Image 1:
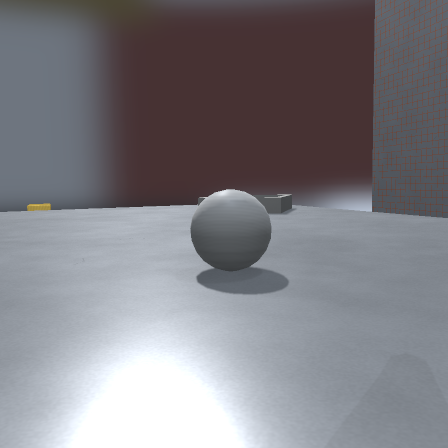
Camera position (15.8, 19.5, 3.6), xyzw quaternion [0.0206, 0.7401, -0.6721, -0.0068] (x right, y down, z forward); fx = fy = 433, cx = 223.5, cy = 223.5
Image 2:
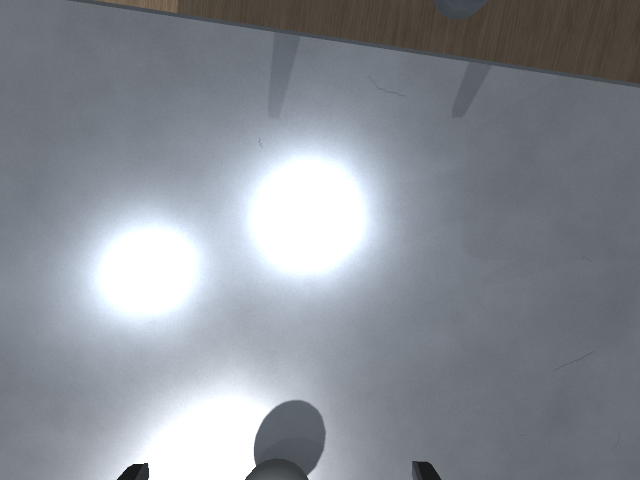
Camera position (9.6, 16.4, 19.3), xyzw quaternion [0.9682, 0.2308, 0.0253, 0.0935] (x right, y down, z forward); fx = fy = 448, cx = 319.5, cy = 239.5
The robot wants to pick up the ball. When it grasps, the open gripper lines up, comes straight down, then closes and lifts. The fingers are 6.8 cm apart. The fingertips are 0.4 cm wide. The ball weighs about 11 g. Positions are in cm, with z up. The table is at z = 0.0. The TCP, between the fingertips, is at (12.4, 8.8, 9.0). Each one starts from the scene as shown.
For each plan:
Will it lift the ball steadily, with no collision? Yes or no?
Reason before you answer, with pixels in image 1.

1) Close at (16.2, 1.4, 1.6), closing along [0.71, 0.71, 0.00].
Open fingertips: (130, 240) and (249, 225)
Their height above the table: 1.6 cm
Way in: clear.
The fingers overlap it by 1.4 cm from their tips.
They only catch its edge, so the first finger pushes it aside.
Answer: No

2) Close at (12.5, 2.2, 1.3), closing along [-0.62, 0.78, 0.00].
Open fingertips: (233, 231) and (364, 246)
Their height above the table: 1.3 cm
Way in: clear.
The fingers overlap it by 1.2 cm from their tips.
They only catch its edge, so the first finger pushes it aside.
Answer: No
